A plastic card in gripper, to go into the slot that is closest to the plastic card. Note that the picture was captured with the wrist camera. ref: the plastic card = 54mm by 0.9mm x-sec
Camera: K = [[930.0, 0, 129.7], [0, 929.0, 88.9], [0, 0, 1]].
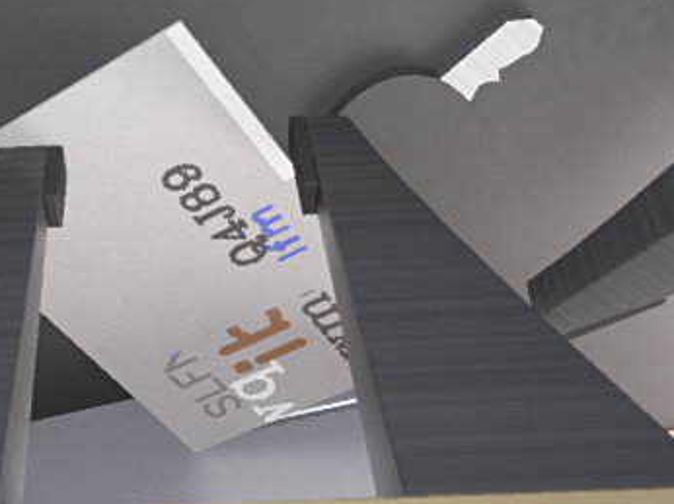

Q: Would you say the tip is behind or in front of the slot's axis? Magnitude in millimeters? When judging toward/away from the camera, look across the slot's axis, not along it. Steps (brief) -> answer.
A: Tip at (311, 403), slot at (336, 407)
Gap along the axis ≈ 7.6 mm
Pushed straight in, it lands at (320, 426)
Its miss has a component of 13.0 px toward the viewer
Scale that way ≈ 4.34 px/mm
Offset = 13.0 / 4.34 = 3.0 mm
=> in front, 3.0 mm
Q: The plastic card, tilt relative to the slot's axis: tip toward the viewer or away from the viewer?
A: toward
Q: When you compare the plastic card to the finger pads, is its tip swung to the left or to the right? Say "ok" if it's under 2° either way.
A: right
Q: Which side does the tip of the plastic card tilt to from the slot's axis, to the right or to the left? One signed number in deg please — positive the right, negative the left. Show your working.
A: Tip at (311, 403)
50 mm back along its center line: (166, 249)
If it were straight, that would be at (242, 223)
The difference has a component of 81.0 px to the left
At about 5.91 px/mm, that's 81.0 / 5.91 = 13.7 mm
Its tail end leans asin(13.7 / 50) = 16° that way, so its tip points to the right
=> 16
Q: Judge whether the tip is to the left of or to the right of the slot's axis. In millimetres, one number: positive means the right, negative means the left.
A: -4.3
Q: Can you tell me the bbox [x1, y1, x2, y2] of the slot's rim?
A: [211, 376, 468, 437]
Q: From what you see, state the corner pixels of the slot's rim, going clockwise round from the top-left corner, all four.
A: (211, 431), (466, 376), (468, 382), (212, 437)
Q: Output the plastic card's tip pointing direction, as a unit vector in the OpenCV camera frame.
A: [0.58, 0.68, 0.44]
